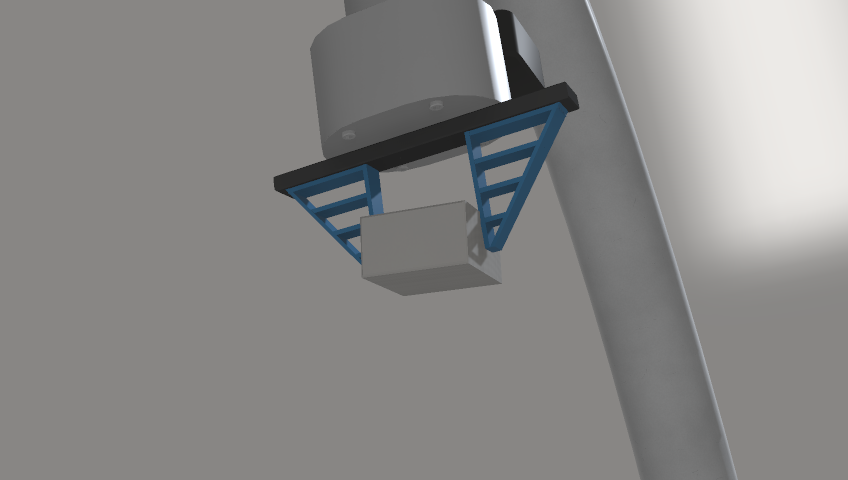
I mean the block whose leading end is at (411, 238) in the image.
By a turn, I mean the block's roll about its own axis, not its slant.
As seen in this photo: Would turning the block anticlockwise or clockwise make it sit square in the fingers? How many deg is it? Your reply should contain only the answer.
6° anticlockwise
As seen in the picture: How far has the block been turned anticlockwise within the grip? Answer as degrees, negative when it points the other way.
-6
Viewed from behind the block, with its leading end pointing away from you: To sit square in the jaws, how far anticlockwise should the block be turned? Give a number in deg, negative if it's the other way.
-6
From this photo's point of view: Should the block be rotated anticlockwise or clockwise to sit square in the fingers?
Anticlockwise
